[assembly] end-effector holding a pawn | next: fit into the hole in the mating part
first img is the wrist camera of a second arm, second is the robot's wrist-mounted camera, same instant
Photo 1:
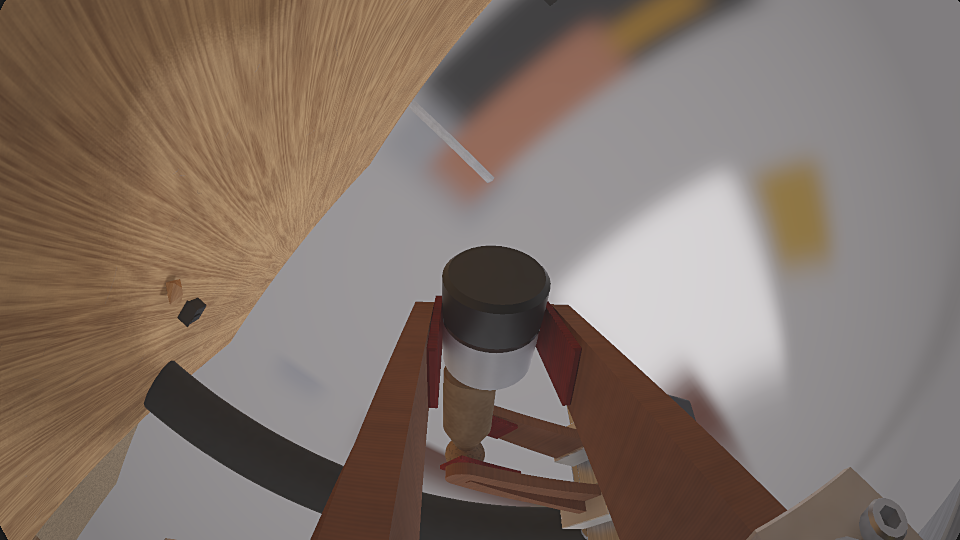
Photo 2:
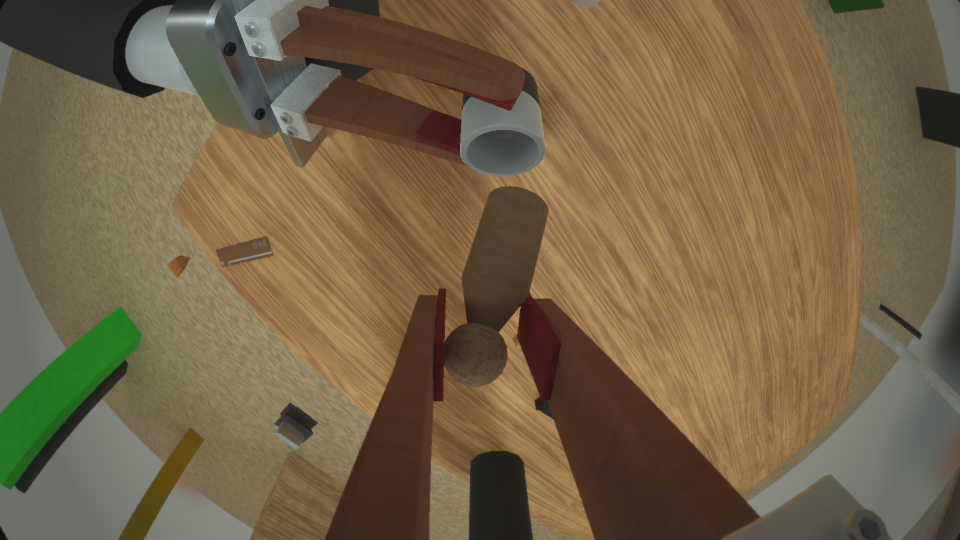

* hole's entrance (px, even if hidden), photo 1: (487, 354)
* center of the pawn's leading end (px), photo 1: (470, 370)
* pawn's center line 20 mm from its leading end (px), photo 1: (467, 415)
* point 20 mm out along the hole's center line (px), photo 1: (482, 393)
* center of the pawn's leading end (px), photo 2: (518, 203)
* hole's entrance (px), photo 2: (502, 153)
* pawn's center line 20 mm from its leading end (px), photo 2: (499, 269)
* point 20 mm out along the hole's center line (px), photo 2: (504, 215)
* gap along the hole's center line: 14 mm
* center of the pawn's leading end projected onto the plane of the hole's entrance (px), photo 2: (516, 163)
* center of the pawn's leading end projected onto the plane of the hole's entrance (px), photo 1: (473, 341)
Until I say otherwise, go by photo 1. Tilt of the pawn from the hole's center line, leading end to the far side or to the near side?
far side
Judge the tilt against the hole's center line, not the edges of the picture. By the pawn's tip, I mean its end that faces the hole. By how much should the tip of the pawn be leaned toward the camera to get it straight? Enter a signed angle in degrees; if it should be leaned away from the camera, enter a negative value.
16°
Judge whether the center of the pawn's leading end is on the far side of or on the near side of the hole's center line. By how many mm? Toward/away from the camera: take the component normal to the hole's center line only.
far side, 4 mm
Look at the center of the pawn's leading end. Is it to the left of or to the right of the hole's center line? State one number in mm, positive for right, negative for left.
-4
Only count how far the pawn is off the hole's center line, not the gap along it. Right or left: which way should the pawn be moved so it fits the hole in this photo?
right
